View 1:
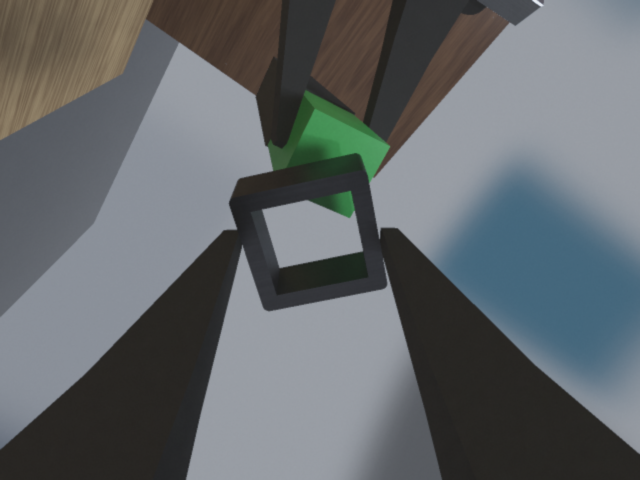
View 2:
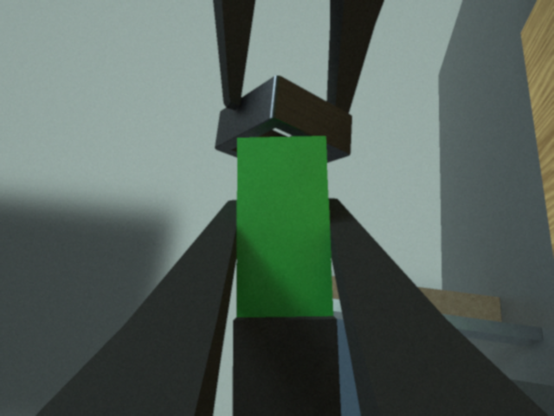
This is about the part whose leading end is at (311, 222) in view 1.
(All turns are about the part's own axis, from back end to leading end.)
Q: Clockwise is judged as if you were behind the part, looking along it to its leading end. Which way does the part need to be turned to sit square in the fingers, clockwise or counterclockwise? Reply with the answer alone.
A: Clockwise
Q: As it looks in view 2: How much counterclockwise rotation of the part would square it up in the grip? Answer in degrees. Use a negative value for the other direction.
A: 12
